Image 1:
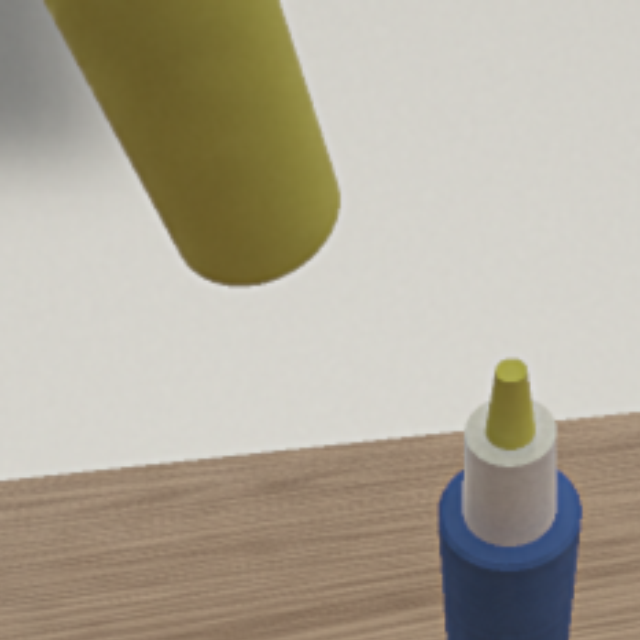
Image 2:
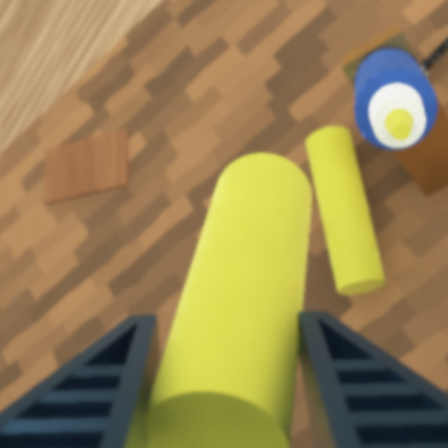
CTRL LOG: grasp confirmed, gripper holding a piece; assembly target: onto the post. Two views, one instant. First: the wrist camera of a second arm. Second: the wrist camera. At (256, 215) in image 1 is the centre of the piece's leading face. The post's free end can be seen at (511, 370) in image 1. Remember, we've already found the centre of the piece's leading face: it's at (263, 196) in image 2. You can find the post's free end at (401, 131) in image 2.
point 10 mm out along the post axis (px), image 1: (512, 292)
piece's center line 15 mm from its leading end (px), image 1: (203, 90)
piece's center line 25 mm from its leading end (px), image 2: (247, 278)
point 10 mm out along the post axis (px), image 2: (404, 143)
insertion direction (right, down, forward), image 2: [0.17, -0.36, 0.92]
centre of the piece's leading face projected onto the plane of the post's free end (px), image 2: (273, 174)
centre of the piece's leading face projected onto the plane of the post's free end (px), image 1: (282, 333)
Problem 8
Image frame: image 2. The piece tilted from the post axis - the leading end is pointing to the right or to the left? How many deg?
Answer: left, 1°
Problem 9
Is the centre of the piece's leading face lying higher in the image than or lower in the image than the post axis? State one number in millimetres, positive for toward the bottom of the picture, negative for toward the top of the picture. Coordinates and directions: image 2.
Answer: +8.9
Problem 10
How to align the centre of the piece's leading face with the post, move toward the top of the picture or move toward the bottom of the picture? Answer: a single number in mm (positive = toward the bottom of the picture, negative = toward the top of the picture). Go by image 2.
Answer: -8.9
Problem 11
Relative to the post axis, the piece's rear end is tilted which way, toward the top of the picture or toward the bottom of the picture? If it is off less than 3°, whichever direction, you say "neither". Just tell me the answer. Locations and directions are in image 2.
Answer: down
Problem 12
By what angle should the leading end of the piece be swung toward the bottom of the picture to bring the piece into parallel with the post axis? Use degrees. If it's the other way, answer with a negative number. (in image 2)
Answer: +12
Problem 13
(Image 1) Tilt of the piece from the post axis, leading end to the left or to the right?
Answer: right
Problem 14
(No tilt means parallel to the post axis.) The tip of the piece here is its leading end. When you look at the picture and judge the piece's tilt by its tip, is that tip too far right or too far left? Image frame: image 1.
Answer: The tip is too far right.
